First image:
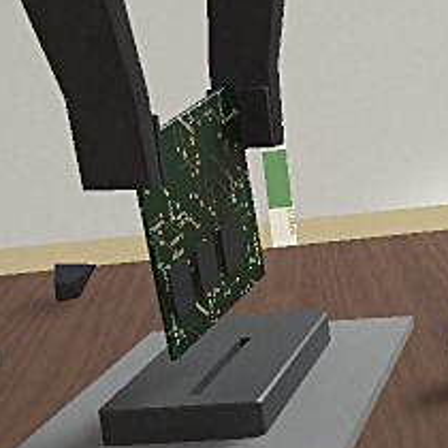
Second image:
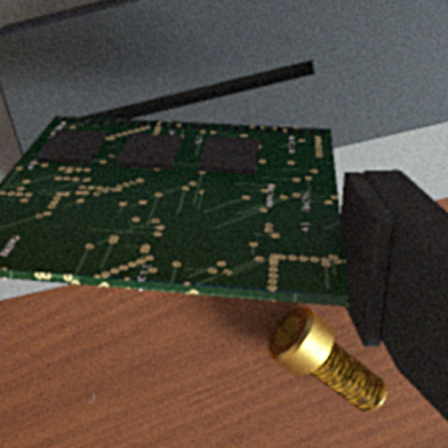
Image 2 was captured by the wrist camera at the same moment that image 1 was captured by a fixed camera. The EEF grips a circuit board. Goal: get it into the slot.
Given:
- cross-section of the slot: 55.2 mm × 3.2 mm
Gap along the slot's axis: 14 mm
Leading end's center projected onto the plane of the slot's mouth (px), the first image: (227, 364)
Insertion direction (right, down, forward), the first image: [0.07, 0.97, 0.24]
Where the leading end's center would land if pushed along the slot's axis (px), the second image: (185, 105)
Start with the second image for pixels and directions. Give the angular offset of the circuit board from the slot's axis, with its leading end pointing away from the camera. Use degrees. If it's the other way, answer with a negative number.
-0.9
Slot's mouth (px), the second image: (184, 98)
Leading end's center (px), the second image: (189, 125)
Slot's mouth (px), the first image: (221, 364)
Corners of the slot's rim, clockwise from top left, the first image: (240, 337), (251, 337), (199, 394), (187, 395)
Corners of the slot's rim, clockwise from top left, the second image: (55, 122), (312, 59), (315, 74), (59, 136)
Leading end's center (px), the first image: (220, 315)
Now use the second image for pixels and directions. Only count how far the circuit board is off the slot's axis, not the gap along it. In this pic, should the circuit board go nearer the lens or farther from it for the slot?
Nearer
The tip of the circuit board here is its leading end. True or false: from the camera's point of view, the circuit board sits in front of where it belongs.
False
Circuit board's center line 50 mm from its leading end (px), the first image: (188, 140)
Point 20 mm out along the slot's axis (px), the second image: (189, 127)
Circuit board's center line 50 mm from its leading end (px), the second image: (142, 255)
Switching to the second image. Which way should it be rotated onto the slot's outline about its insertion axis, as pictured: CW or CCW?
CCW
